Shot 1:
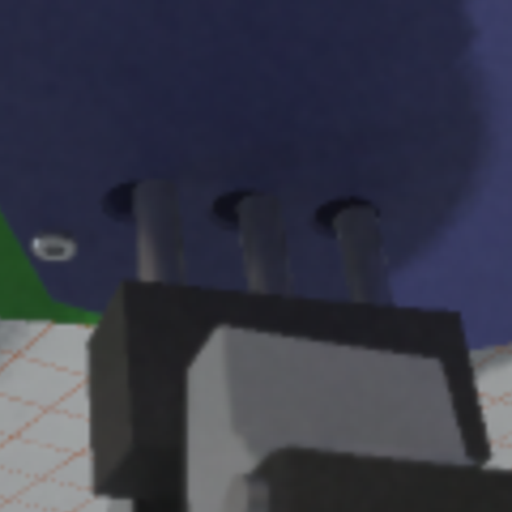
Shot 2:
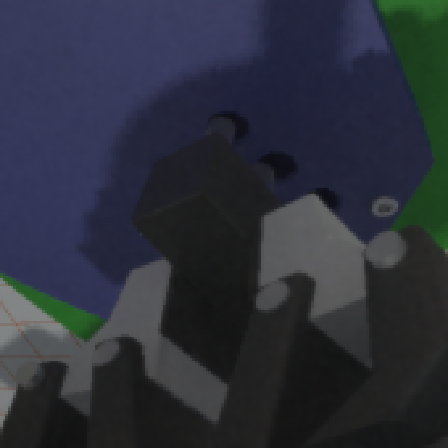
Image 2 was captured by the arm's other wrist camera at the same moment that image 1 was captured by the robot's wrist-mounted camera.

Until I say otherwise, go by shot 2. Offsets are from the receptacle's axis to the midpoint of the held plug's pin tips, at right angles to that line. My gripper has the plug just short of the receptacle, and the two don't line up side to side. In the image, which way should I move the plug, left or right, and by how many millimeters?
Right, 2.5 mm
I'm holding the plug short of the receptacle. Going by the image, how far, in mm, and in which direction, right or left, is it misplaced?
2.5 mm, left
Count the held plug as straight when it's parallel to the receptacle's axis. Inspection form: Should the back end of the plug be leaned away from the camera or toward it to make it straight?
The back end should be leaned 2.4° away from the camera.
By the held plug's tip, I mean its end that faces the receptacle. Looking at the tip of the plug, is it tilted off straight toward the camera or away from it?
Away
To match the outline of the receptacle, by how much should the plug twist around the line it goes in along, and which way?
Anticlockwise, 8.8°.
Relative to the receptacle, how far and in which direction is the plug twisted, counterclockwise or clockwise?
It's twisted 8.8° clockwise.
